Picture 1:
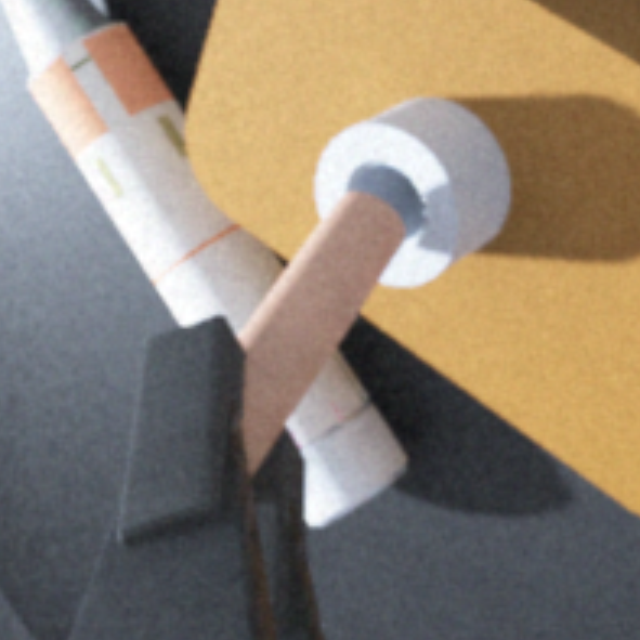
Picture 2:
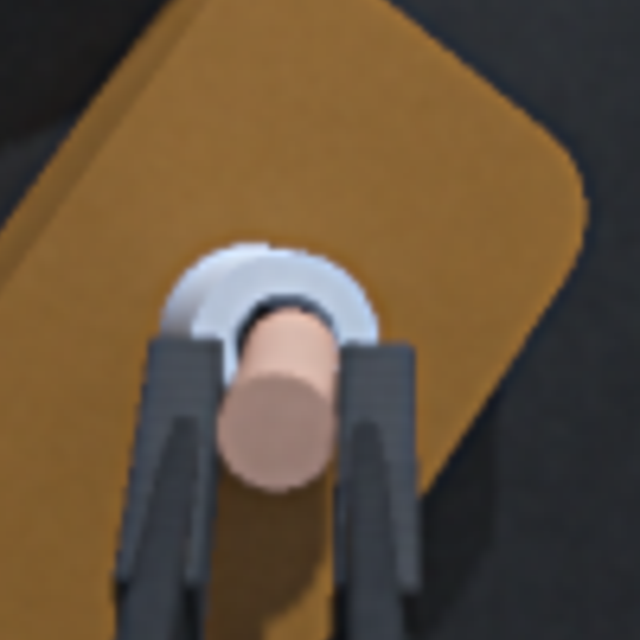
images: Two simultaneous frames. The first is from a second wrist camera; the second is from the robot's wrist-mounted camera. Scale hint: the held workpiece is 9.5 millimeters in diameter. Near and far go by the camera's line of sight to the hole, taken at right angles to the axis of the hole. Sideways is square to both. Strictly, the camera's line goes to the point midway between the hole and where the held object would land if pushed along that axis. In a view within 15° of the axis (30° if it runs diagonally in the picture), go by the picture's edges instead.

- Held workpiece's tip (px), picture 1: [369, 223]
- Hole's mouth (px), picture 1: [385, 206]
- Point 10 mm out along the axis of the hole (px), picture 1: [336, 233]
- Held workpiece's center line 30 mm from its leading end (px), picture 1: [248, 399]
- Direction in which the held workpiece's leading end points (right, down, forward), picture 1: [0.46, -0.62, 0.63]
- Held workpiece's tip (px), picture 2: [290, 357]
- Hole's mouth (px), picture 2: [285, 351]
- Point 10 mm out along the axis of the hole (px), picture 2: [317, 361]
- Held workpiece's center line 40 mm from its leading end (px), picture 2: [276, 428]
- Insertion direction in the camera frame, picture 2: [-0.35, 0.00, 0.94]
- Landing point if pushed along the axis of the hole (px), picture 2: [278, 353]
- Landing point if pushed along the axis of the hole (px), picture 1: [387, 212]

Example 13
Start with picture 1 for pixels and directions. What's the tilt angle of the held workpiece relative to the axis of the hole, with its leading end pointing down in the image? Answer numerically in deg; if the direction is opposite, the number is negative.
-19
